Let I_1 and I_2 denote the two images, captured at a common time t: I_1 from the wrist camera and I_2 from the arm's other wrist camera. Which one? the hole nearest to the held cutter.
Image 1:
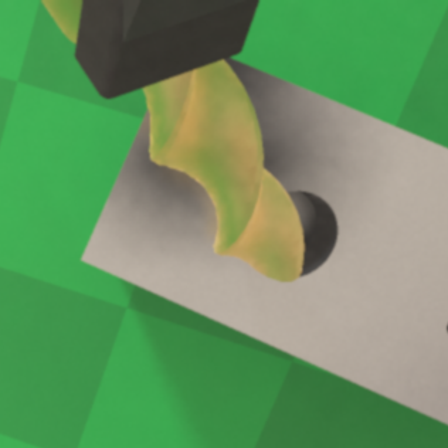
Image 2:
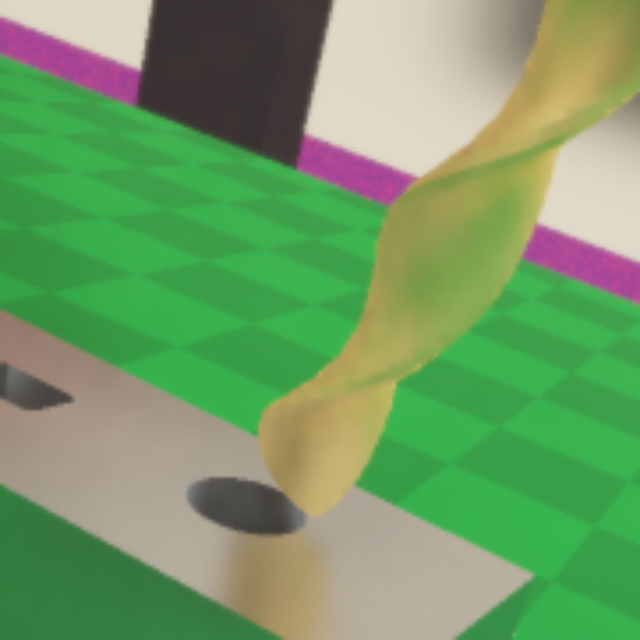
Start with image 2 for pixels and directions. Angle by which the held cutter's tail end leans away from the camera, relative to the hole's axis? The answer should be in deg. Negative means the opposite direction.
-27
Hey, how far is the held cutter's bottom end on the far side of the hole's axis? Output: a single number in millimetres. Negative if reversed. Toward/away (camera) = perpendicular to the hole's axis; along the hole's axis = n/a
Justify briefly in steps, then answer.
Leading end at (292, 472), hole at (247, 505)
Gap along the axis ≈ 4.1 mm
Pushed straight in, it lands at (284, 505)
Its miss has a component of 9.3 px away from the camera
Scale that way ≈ 3.93 px/mm
Offset = 9.3 / 3.93 = 2.4 mm
=> 2.4
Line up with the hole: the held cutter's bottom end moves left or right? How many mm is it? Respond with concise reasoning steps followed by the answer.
Leading end at (292, 472), hole at (247, 505)
Gap along the axis ≈ 4.1 mm
Pushed straight in, it lands at (284, 505)
Its miss has a component of 35.8 px right
Scale that way ≈ 9.3 px/mm
Offset = 35.8 / 9.3 = 3.8 mm
=> Left, 3.8 mm
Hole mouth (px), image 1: (292, 235)
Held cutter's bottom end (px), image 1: (268, 256)
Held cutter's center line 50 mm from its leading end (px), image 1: (178, 92)
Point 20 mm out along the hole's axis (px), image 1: (305, 245)
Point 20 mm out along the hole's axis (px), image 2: (287, 331)
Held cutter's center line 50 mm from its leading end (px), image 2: (532, 124)
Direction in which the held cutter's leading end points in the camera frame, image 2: [-0.50, 0.48, 0.72]
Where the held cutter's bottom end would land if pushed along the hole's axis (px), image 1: (266, 253)
